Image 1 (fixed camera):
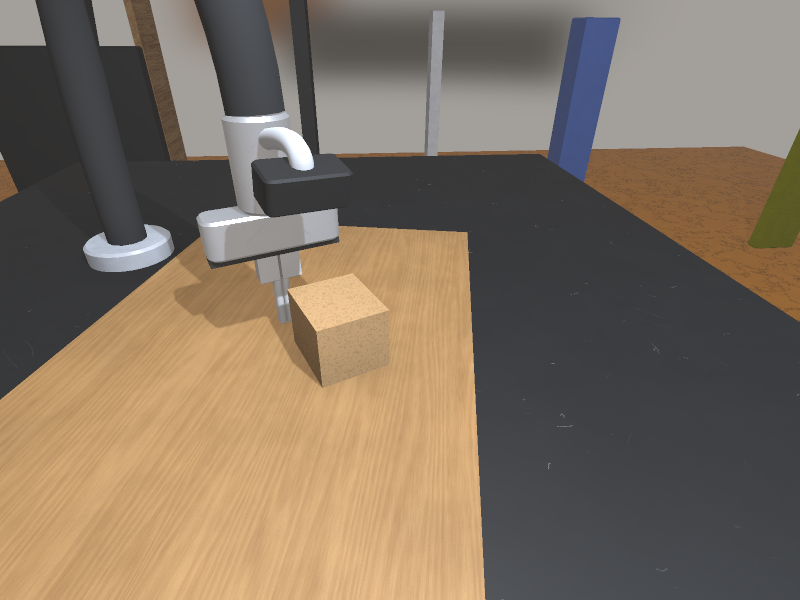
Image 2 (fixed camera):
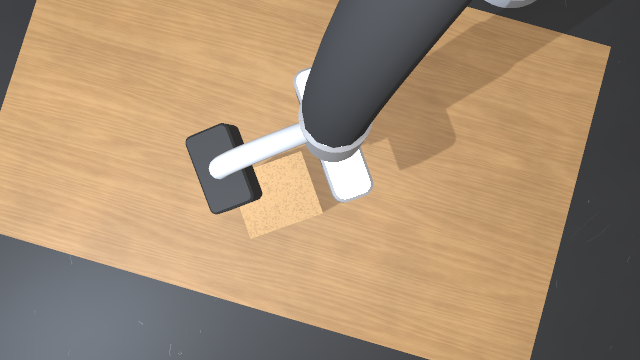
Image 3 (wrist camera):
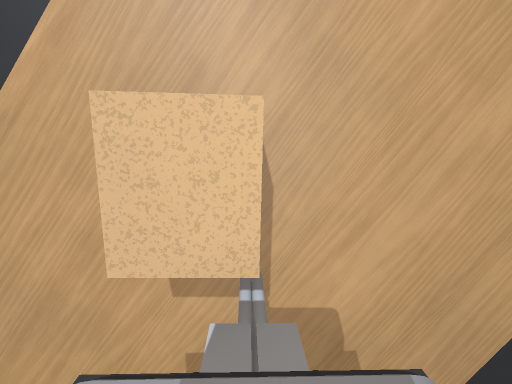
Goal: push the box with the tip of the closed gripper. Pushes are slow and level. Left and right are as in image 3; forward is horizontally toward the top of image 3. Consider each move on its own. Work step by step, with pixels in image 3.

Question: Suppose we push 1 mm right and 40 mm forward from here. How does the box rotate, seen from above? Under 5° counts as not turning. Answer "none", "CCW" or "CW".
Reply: Center of mass: (196, 181)
Path: (251, 277) to (252, 213)
Looking along the push, its line passes 27 mm right of the center of mass.
Pushing on the right turns it counterclockwise.
Answer: CCW

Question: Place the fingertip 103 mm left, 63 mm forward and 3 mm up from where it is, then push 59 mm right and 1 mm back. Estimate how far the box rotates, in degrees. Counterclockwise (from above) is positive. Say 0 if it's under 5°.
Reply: Center of mass: (196, 181)
Path: (53, 174) to (169, 176)
The line of the push goes through the center of mass.
That leaves almost no lever to turn it.
Answer: 0
